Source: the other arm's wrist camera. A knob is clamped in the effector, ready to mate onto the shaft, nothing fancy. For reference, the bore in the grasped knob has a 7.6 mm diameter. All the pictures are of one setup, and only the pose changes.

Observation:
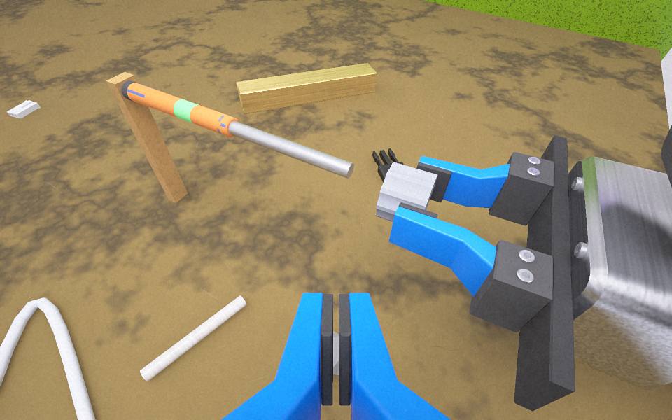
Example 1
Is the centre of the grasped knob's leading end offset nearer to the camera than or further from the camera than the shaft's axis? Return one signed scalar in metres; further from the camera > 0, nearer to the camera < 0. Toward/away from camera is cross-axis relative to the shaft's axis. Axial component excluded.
0.0029
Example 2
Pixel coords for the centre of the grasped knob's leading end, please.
(385, 189)

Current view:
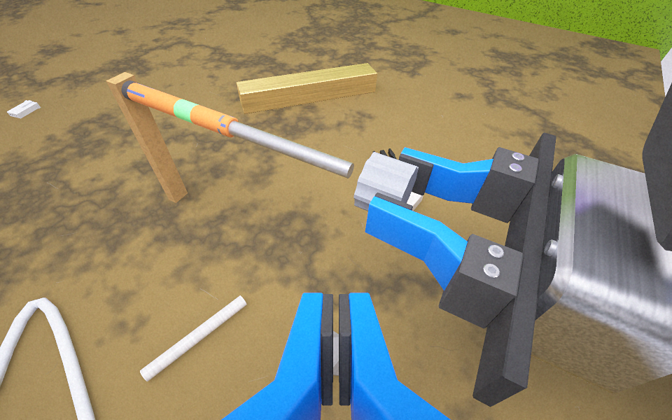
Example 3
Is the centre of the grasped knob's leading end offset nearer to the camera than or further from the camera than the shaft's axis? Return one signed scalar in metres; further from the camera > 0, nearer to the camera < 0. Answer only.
-0.0012
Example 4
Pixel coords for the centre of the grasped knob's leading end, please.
(366, 179)

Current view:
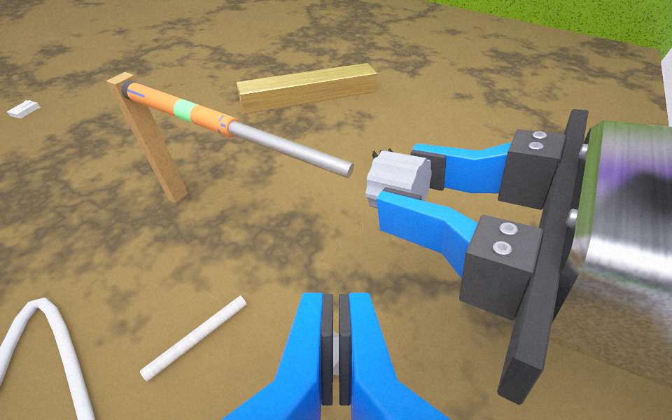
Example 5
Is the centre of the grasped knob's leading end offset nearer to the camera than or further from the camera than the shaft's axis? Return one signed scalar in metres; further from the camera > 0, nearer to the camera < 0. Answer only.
0.0009
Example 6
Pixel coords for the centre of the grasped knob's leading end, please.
(379, 179)
